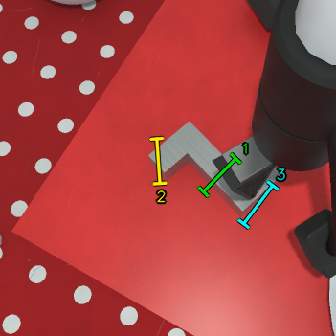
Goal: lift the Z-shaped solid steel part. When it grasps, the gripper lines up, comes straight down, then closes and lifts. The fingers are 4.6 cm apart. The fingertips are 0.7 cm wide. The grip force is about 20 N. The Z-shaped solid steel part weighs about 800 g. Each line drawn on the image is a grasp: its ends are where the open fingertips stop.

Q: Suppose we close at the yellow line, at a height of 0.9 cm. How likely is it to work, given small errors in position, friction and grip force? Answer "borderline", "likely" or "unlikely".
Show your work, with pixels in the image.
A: Open fingertips: (156, 138) and (159, 183)
Way in: clear.
The fingers overlap it by 2.0 cm from their tips.
They meet a corner or a slope.
That's too steep for friction to hold.
Answer: unlikely
